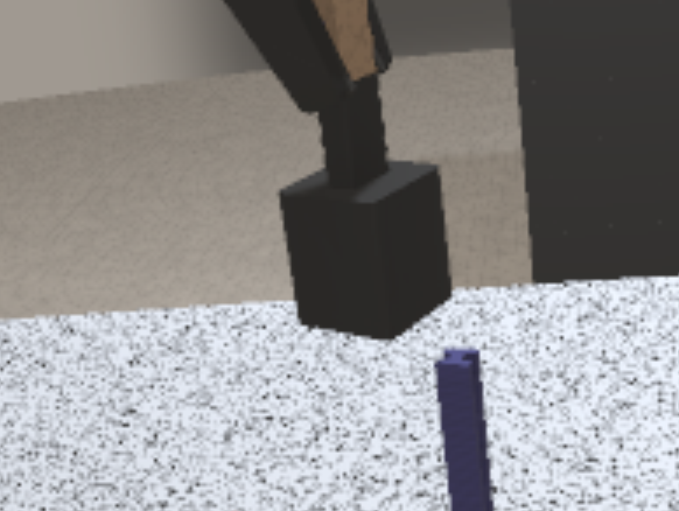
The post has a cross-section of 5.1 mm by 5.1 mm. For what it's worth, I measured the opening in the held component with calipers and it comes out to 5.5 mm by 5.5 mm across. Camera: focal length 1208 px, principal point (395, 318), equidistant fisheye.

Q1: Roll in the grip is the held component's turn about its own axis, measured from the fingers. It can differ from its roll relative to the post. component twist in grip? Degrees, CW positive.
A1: +14°
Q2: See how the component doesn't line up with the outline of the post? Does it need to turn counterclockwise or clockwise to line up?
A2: counterclockwise
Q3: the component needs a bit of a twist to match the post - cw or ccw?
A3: ccw
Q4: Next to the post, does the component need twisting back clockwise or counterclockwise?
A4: counterclockwise
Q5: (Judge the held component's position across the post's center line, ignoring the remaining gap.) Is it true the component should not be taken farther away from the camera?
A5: Yes
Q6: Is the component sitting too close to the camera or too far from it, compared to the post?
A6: Too far
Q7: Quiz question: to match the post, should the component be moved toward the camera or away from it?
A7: Toward it
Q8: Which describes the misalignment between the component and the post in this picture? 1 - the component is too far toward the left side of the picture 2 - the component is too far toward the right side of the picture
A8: 1
